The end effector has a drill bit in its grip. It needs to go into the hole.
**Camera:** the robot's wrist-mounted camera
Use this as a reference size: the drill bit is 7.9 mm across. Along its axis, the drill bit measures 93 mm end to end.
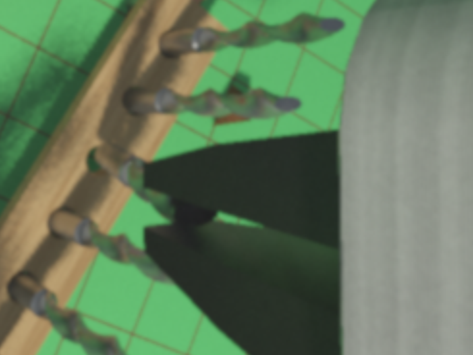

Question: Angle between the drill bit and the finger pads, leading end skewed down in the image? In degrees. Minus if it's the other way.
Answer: -1
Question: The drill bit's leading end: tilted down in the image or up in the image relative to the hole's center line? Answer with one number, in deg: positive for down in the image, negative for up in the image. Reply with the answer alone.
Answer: -5
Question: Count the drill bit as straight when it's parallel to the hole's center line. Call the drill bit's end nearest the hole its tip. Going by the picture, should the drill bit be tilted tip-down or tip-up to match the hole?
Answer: tip-down
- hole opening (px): [100, 160]
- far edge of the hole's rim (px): [112, 162]
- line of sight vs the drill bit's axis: 11 degrees
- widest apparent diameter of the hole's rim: 29 px
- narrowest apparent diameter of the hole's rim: 26 px
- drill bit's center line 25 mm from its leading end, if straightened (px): [150, 162]
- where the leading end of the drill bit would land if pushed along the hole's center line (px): [94, 152]
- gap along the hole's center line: 9.0 mm
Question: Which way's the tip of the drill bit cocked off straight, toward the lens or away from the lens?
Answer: Away
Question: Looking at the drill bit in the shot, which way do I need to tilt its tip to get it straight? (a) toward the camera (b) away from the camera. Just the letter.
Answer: a
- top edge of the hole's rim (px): [102, 146]
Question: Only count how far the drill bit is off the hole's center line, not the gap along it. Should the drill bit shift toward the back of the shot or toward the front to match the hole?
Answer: Toward the back
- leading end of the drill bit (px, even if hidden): [107, 154]
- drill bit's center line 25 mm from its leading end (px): [122, 164]
